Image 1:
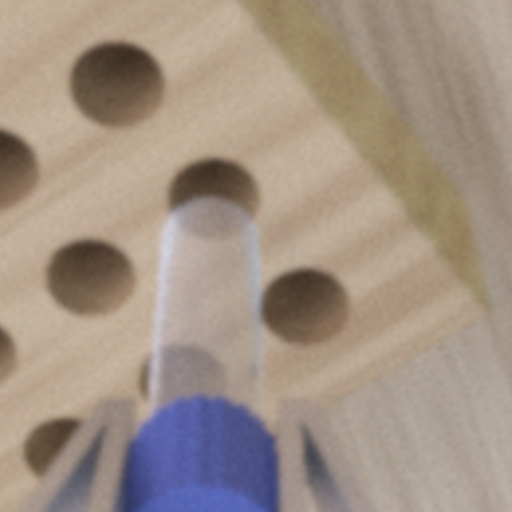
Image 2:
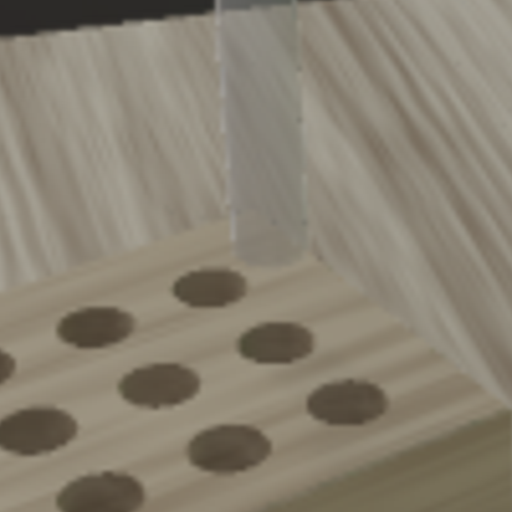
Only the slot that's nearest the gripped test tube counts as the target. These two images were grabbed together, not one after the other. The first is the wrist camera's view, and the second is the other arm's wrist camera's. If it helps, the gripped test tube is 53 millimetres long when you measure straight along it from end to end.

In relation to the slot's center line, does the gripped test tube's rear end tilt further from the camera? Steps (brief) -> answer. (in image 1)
If it were straight, the gripped test tube would be seen about 31° from end-on
It's seen about 26° from end-on
Its rear end leans 31 - 26 = 5° nearer to the camera, so its tip points further from the camera
=> No
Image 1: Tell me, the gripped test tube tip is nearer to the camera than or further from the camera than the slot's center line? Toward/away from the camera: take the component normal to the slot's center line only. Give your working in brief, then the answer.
Image 1: tip at (210, 236), slot at (214, 199)
Image 2: tip at (271, 253), slot at (276, 343)
Let g be the gap along the axis, d the offset away from image 1's camera, and s the offset to the right in image 1
s ≈ -0.2 mm
In image 1 it looks 3.7 mm out along the axis: 0.49 g + 0.87 d = 3.7
In image 2 it looks 11.2 mm out along the axis: 0.85 g - 0.52 d - 0.09 s = 11.2
Solving: g = 11.7 mm, d = -2.3 mm
=> Nearer
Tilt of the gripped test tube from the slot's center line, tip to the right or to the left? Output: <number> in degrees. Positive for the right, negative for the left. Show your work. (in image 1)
Tip at (210, 236)
30 mm back along its center line: (206, 392)
If it were straight, that would be at (203, 418)
The difference has a component of 1.9 px to the right
At about 11.85 px/mm, that's 1.9 / 11.85 = 0.2 mm
Its rear end leans asin(0.2 / 30) = 0° that way
=> 0
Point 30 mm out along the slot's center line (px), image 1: (207, 361)
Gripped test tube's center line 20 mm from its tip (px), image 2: (262, 101)
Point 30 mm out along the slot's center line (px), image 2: (258, 129)
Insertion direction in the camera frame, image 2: [-0.03, 0.79, 0.62]
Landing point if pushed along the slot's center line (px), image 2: (277, 333)
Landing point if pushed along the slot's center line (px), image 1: (213, 180)
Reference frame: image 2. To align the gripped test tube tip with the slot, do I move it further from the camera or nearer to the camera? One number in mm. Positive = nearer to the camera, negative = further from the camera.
+2.3
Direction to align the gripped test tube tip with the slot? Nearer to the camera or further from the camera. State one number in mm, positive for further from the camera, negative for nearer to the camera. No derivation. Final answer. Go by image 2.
-2.3
